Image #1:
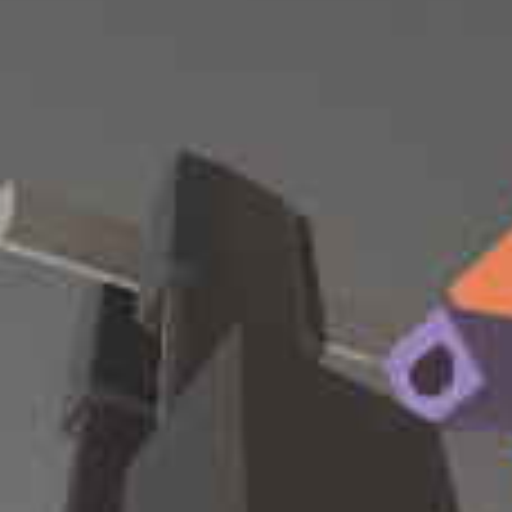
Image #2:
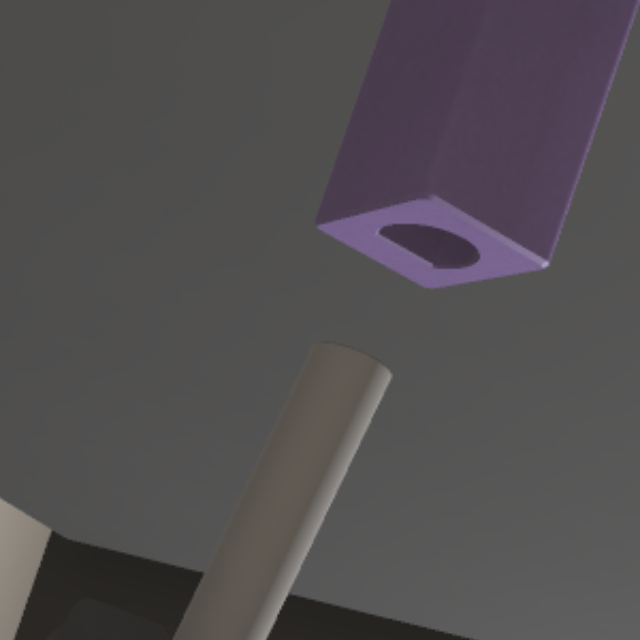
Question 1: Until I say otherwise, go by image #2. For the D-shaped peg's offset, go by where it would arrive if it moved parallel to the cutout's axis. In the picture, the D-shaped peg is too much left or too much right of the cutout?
Too much left
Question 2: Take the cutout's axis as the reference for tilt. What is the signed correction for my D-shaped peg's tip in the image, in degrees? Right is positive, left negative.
-6°
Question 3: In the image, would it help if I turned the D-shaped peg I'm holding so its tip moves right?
No
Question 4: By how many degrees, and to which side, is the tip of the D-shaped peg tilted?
6° to the right
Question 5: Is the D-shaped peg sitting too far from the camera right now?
Yes
